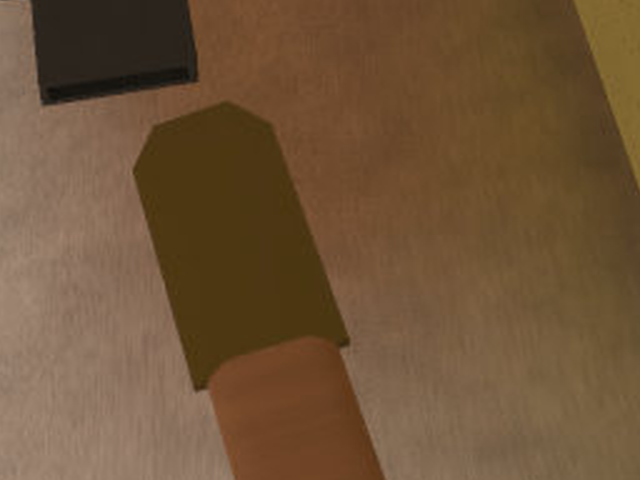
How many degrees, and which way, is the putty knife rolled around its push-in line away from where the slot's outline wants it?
8° counterclockwise.
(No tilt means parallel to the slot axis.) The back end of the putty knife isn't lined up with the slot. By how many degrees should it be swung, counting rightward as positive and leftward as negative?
-6°
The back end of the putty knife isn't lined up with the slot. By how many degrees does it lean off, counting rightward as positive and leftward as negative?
+6°
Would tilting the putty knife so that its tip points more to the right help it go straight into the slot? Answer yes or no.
yes
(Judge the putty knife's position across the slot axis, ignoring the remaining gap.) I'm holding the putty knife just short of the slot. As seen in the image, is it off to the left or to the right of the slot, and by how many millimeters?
To the right, 11 mm
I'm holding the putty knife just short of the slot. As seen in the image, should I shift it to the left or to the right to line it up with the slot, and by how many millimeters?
To the left, 11 mm
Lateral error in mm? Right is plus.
11 mm
